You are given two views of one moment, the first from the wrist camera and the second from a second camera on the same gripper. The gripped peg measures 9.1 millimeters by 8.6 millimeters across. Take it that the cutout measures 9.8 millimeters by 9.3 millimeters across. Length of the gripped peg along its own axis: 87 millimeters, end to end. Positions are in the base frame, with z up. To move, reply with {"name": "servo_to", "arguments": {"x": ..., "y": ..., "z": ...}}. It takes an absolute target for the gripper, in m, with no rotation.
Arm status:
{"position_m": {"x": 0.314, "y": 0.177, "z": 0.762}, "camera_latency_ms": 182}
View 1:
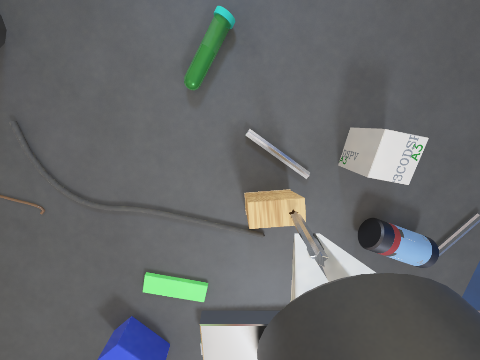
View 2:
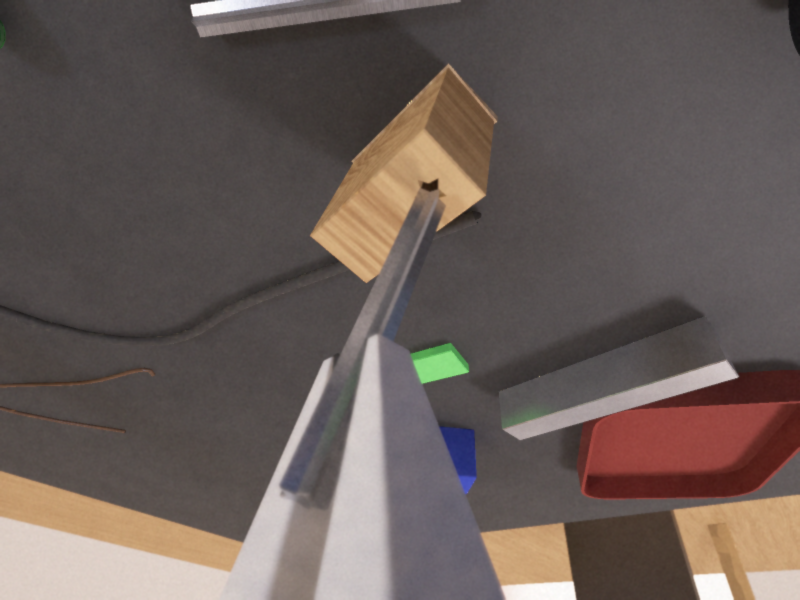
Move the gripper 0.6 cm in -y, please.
{"name": "servo_to", "arguments": {"x": 0.314, "y": 0.171, "z": 0.762}}
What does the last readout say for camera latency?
182 ms
